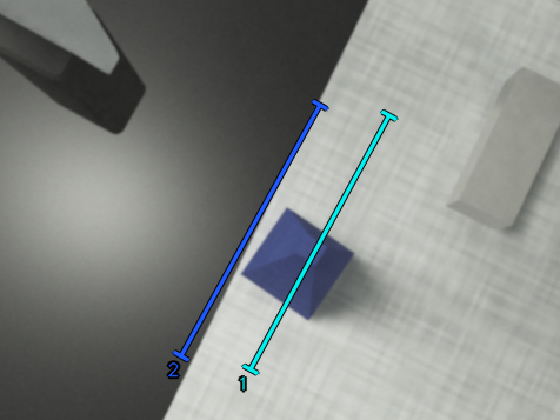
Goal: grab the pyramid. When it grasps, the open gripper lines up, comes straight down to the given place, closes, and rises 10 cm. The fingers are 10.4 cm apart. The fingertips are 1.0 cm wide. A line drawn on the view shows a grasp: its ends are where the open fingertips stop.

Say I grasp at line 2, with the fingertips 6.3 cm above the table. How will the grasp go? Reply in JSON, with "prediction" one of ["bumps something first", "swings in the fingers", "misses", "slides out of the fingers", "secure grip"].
{"prediction": "misses"}
